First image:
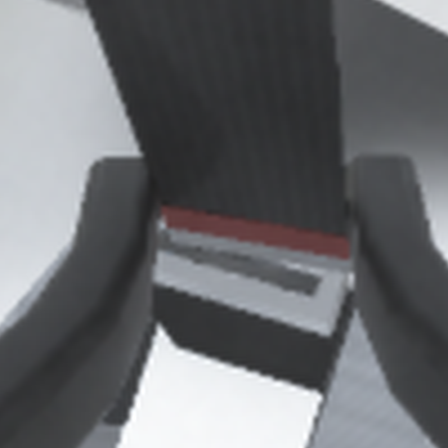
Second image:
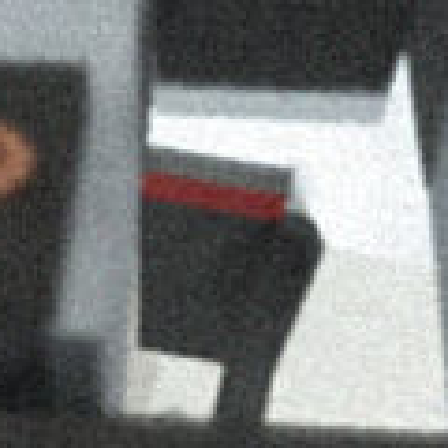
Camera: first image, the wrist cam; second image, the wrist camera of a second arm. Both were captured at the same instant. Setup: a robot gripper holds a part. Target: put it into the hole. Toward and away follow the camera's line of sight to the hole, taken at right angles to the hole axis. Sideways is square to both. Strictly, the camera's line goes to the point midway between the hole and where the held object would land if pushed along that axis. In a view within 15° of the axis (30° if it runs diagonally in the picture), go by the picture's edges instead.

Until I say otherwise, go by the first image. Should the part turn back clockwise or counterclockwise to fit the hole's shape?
clockwise
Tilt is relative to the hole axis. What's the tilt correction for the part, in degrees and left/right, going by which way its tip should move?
2.1° right
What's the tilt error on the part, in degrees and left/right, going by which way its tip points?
2.1° left
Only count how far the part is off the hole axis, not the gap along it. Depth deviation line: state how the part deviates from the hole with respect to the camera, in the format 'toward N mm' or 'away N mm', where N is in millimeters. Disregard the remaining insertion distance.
toward 3.5 mm
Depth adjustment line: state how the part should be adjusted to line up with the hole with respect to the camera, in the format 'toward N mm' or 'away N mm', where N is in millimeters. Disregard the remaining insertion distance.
away 3.5 mm
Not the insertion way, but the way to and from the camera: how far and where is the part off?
3.5 mm too close to the camera
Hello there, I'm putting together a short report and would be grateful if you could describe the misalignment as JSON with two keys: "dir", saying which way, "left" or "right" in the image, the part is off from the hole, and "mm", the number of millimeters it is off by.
{"dir": "right", "mm": 2.7}
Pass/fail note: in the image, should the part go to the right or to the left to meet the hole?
To the left
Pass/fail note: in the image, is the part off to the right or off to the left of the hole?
Off to the right
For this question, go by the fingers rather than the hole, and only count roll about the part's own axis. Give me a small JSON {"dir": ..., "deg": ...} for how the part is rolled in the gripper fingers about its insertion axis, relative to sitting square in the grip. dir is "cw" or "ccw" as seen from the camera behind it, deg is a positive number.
{"dir": "cw", "deg": 12.3}
